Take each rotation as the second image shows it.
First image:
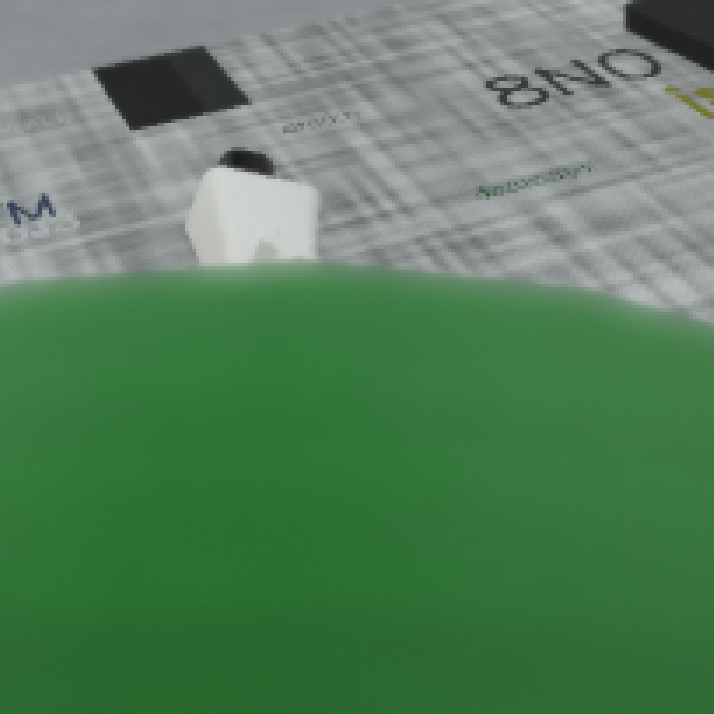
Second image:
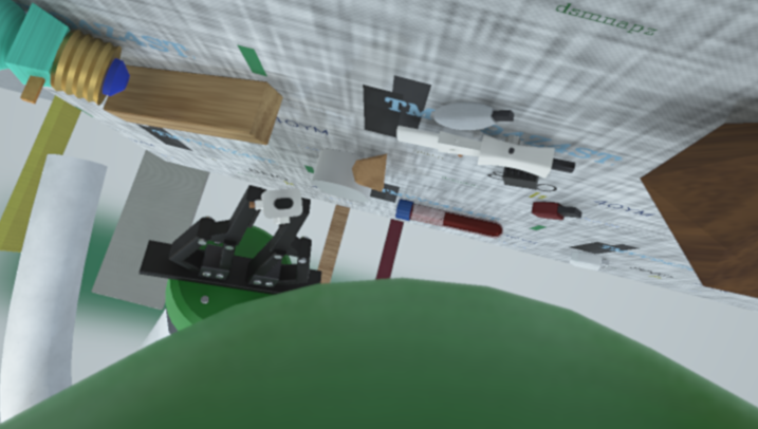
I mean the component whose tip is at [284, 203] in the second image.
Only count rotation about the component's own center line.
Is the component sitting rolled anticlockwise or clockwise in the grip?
anticlockwise

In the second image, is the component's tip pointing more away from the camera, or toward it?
toward

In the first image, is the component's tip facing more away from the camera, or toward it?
away

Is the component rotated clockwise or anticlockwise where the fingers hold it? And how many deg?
anticlockwise, 19°
